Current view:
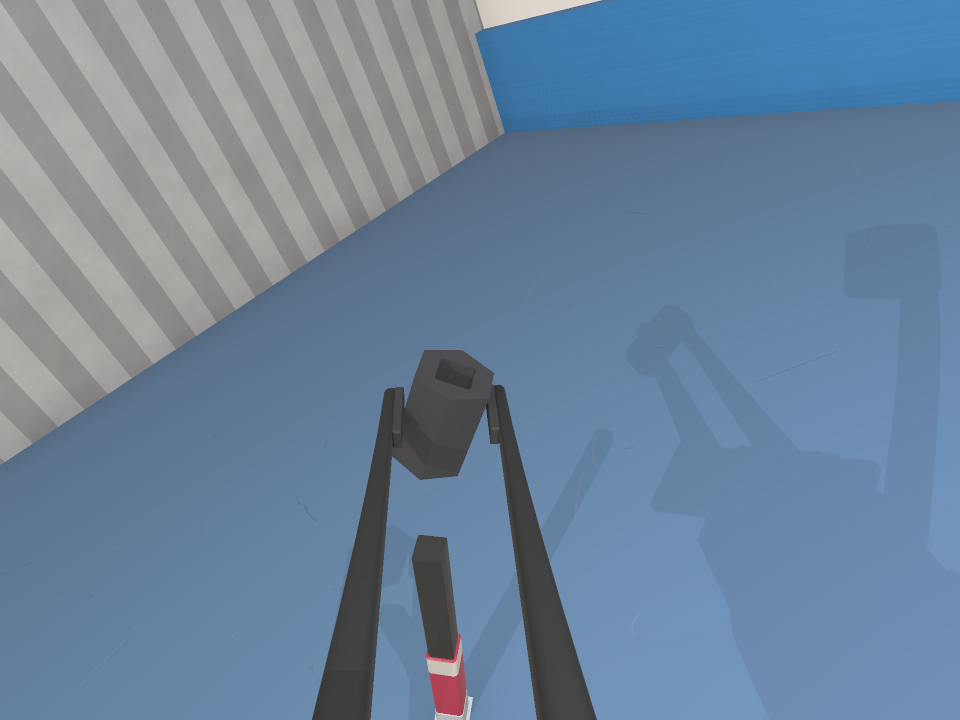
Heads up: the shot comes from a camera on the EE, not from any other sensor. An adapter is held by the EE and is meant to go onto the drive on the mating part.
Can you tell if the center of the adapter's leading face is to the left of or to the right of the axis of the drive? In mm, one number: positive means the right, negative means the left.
3.3
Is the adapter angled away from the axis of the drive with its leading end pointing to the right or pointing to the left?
left
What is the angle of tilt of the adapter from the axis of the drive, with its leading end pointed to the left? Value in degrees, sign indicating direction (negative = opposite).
19
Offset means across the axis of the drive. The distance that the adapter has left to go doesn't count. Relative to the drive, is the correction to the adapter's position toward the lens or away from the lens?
Toward the lens
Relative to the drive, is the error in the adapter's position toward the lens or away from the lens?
Away from the lens
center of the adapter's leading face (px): (427, 452)
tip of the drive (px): (429, 548)
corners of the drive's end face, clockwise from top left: (418, 534), (447, 537), (441, 563), (411, 560)
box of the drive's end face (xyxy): [411, 534, 447, 563]
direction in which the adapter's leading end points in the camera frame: [-0.29, 0.78, 0.56]
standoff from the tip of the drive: 32.7 mm
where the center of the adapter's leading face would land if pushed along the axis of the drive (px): (436, 524)
